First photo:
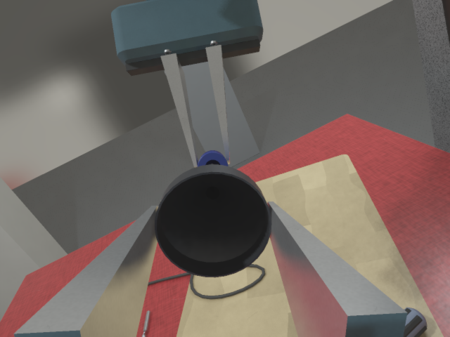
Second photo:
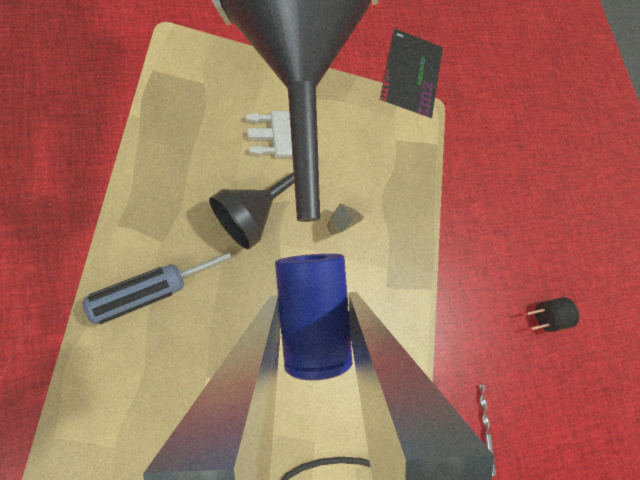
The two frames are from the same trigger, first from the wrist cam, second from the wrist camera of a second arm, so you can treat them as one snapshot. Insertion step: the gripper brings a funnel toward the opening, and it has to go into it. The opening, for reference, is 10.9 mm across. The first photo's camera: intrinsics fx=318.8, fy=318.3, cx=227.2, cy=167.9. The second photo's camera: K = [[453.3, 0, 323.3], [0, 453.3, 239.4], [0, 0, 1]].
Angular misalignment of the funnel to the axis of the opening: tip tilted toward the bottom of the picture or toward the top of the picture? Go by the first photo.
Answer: Up
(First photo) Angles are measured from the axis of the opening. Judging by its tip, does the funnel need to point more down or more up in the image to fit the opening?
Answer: down
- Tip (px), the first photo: [211, 169]
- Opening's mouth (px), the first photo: [212, 167]
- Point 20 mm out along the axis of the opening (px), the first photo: [213, 170]
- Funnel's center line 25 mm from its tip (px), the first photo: [212, 182]
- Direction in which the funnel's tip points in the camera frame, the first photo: [-0.06, -0.29, 0.96]
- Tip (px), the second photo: [308, 219]
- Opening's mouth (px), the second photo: [309, 257]
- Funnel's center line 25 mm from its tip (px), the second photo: [304, 139]
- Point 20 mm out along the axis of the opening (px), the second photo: [304, 191]
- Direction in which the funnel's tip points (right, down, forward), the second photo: [0.06, 0.99, -0.12]
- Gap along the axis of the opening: 11.4 mm
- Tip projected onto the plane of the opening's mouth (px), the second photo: [311, 257]
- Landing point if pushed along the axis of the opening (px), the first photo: [211, 167]
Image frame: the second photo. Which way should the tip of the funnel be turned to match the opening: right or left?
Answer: Right
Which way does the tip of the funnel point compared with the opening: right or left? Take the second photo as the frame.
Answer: Left
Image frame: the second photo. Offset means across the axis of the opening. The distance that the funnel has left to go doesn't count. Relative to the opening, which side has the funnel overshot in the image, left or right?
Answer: Right
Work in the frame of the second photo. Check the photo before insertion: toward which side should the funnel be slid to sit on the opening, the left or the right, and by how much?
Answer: The left, 0.6 mm
